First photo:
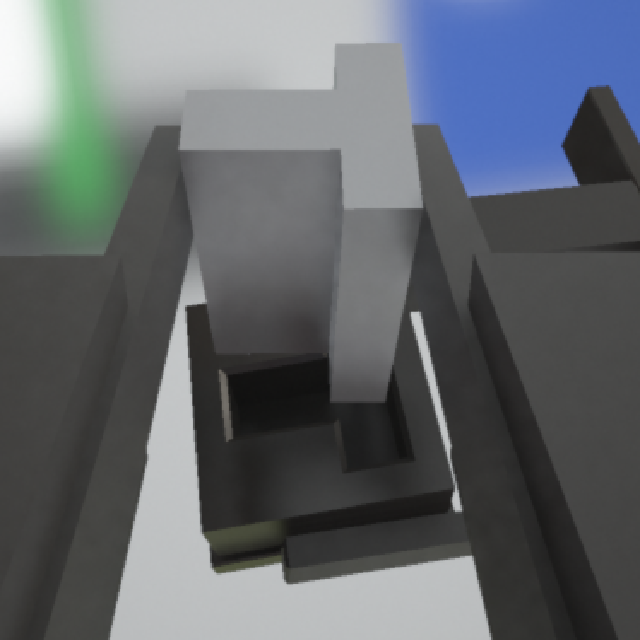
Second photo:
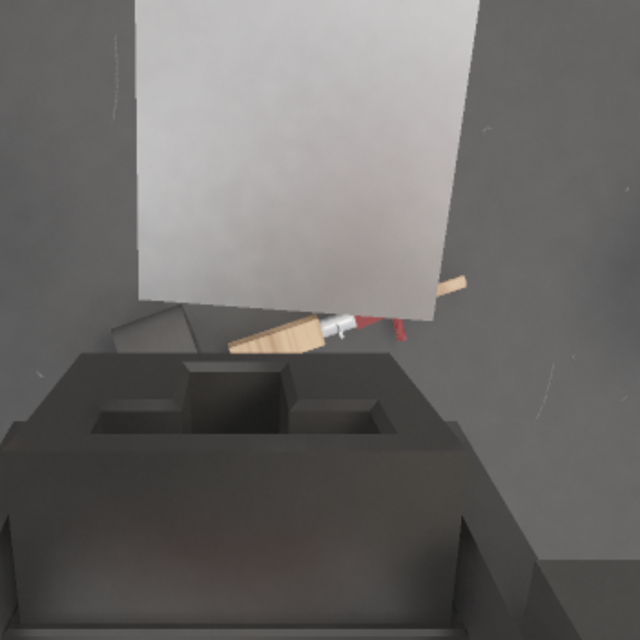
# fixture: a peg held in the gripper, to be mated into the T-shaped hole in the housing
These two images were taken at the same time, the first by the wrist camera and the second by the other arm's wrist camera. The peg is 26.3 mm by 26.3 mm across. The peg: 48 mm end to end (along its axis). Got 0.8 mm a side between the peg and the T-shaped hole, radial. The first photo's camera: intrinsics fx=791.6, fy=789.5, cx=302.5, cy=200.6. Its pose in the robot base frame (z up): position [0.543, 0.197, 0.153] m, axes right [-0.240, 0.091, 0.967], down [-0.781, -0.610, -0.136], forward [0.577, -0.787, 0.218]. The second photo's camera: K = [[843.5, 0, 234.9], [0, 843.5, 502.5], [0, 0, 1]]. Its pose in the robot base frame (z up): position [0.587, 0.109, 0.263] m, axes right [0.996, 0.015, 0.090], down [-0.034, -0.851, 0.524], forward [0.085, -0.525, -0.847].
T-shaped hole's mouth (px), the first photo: (309, 389)
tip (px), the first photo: (298, 326)
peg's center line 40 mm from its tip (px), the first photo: (297, 165)
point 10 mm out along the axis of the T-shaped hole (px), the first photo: (304, 365)
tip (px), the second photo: (294, 279)
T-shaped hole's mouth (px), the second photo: (235, 392)
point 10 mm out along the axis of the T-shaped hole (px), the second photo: (235, 298)
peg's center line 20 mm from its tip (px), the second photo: (310, 60)
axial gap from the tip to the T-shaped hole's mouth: 11.8 mm
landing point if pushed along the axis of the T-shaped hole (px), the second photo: (291, 392)
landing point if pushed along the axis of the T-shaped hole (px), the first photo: (303, 356)
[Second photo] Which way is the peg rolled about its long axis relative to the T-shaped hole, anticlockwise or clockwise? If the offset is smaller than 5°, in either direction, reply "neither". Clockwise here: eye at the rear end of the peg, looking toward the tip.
clockwise
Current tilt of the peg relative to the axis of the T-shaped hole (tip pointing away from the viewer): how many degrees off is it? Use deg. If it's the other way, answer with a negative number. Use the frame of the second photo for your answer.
4.6
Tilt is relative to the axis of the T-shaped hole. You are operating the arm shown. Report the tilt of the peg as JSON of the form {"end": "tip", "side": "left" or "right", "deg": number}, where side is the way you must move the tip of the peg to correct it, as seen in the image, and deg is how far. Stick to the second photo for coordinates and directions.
{"end": "tip", "side": "right", "deg": 2.4}
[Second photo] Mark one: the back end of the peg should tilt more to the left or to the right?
left
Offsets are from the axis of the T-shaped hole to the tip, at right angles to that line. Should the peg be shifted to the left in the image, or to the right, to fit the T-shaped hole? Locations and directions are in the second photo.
It should be shifted to the left.
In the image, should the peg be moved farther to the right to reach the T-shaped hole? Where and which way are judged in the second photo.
No
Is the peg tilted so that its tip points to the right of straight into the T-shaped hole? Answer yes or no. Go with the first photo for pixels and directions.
no
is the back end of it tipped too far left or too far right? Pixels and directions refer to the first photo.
right
